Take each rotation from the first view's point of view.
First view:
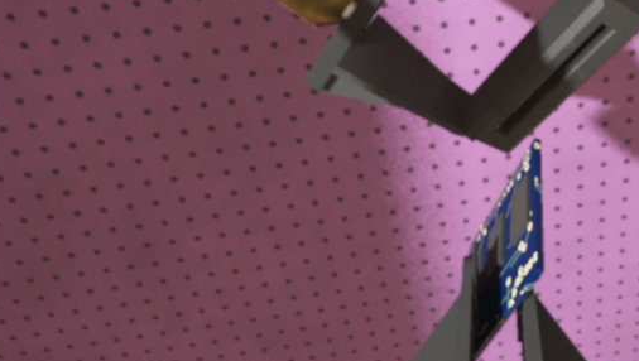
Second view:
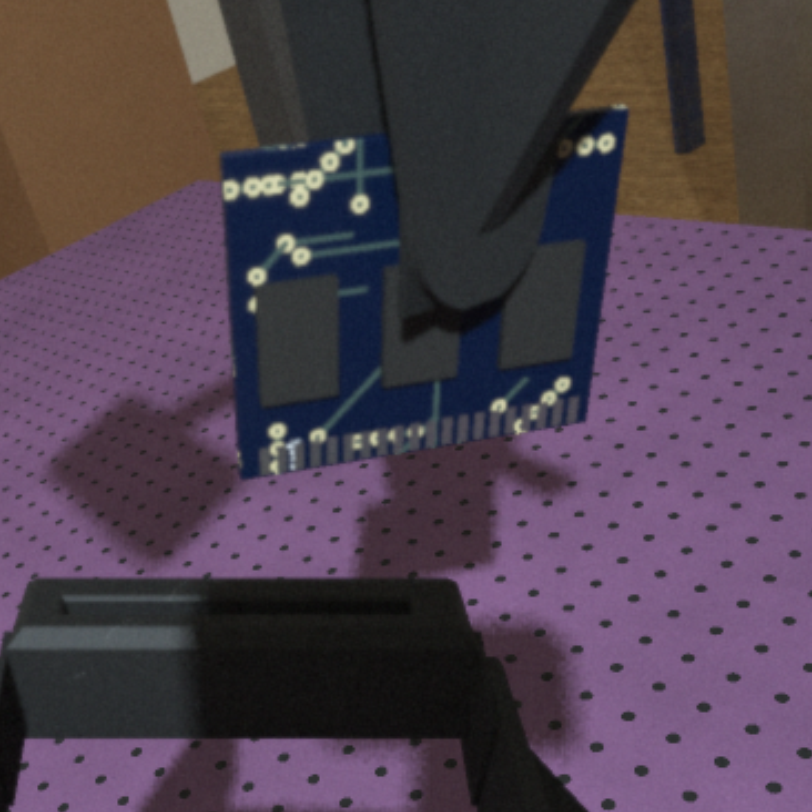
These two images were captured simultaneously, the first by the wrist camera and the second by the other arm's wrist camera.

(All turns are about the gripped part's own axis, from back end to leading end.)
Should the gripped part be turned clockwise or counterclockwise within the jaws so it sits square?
counterclockwise
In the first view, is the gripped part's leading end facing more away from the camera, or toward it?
away
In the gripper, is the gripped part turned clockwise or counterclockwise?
clockwise
